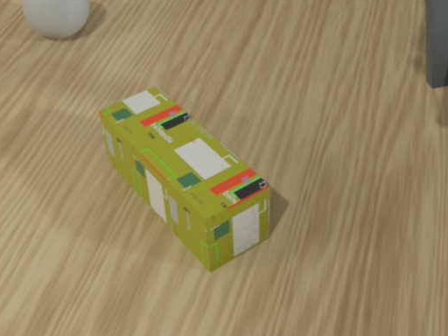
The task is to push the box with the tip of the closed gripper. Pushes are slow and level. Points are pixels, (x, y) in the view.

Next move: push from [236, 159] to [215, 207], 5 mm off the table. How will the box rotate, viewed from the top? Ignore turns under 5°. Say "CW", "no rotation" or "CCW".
CW
